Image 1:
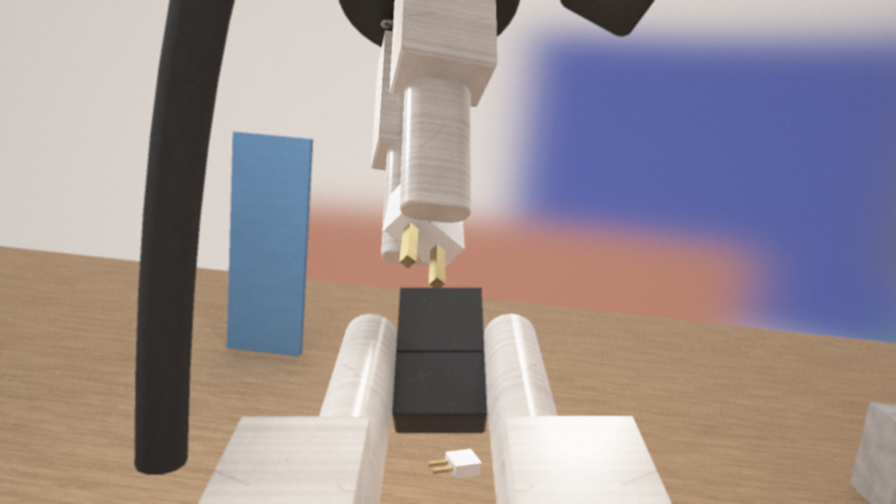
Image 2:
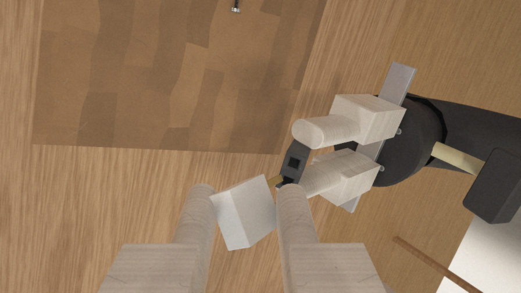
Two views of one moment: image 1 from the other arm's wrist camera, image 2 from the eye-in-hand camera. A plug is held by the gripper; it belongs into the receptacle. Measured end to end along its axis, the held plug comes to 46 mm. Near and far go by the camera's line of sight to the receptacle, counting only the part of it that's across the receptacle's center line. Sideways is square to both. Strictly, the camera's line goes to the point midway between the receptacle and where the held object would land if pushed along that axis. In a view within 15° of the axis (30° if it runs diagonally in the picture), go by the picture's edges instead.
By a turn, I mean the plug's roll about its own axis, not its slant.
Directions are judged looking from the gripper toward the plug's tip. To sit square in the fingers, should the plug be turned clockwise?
yes
